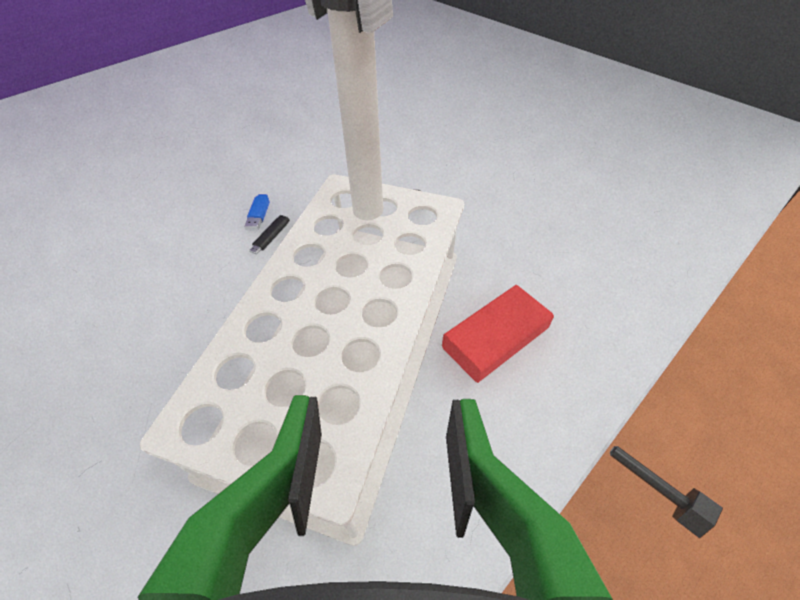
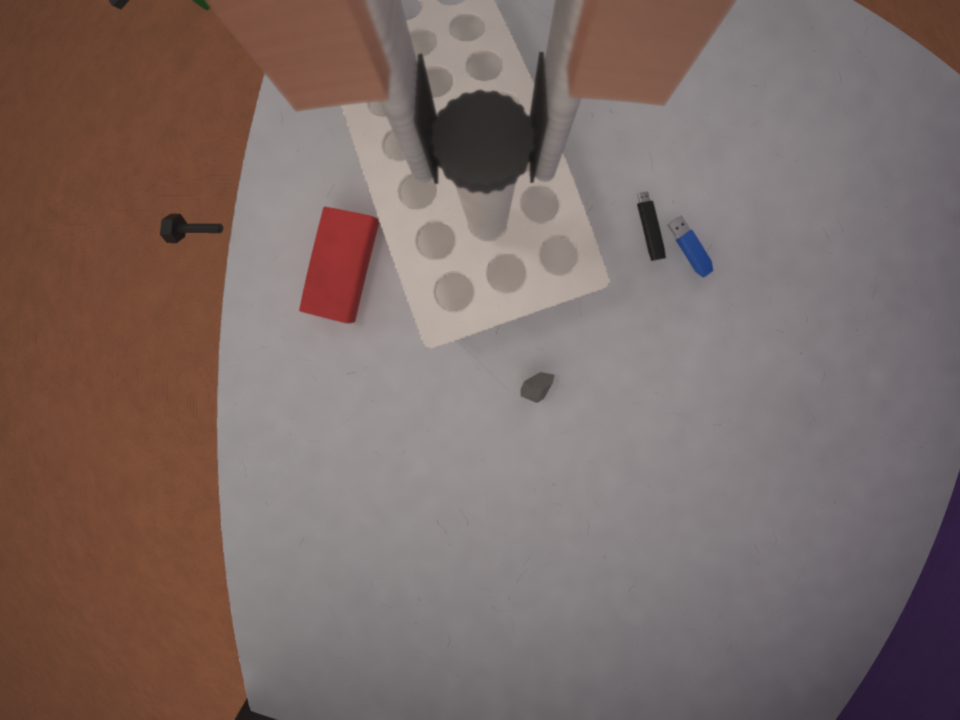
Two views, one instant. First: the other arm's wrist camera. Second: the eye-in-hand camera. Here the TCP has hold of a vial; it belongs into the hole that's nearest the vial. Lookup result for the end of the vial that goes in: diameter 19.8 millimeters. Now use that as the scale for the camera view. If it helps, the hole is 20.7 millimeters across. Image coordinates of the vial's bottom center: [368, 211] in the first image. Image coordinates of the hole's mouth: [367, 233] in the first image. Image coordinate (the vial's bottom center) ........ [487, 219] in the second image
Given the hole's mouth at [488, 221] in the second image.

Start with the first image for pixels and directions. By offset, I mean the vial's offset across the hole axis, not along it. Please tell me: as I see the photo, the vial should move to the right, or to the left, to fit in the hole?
To the left

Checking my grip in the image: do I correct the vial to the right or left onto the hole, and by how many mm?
Left, 1.6 mm
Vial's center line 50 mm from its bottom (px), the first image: [361, 140]
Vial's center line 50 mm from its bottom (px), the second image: [486, 199]
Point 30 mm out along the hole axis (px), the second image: [487, 211]
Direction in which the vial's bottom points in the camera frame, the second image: [0.02, -0.13, 0.99]
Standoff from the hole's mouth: 17.9 mm
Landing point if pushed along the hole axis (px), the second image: [487, 225]
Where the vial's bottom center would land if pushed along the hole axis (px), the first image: [370, 231]
